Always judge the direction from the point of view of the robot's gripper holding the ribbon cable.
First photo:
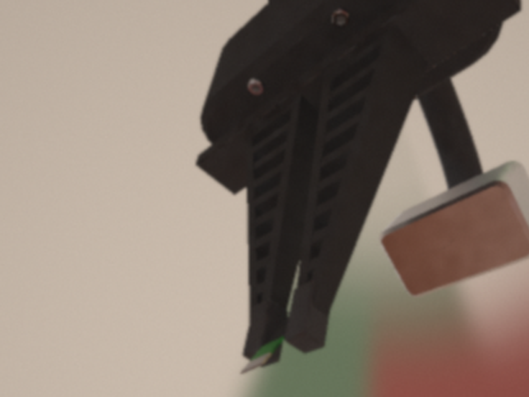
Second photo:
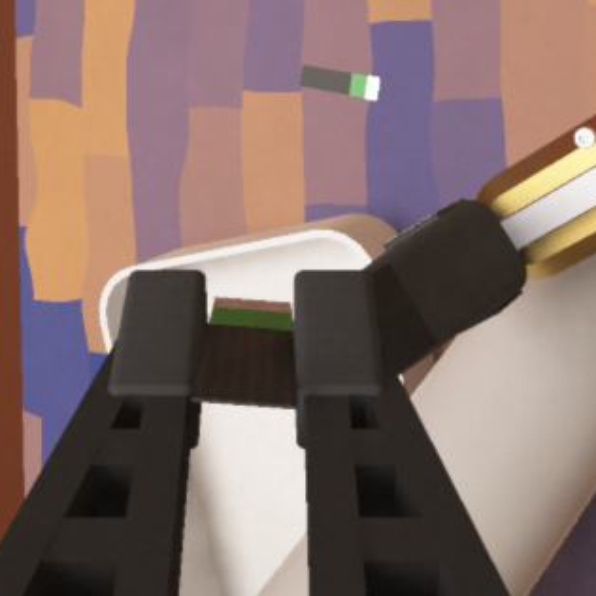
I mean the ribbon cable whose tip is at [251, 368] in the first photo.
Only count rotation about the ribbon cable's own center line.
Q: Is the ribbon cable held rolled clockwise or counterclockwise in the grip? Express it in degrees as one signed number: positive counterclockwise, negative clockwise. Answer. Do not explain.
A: -5
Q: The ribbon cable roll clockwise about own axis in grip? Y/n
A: Yes
